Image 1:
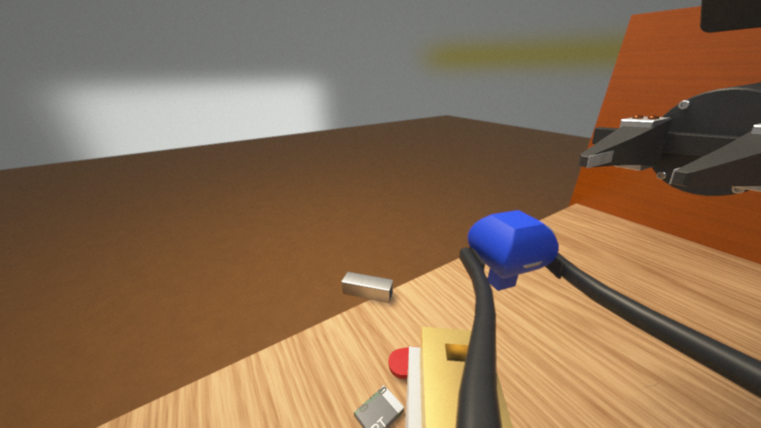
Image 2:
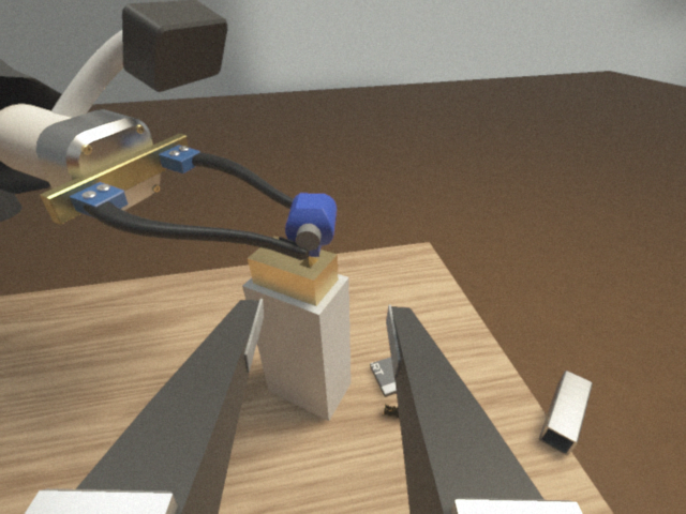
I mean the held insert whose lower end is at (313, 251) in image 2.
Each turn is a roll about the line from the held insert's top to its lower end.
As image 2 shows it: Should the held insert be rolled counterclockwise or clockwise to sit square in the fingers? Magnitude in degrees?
clockwise, 20°

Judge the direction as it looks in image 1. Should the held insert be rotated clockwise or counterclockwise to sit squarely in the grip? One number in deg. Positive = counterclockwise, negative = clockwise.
-20

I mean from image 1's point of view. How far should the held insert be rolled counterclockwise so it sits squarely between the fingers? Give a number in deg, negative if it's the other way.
-20

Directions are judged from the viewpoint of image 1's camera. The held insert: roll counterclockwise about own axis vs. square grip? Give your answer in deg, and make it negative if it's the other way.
+20
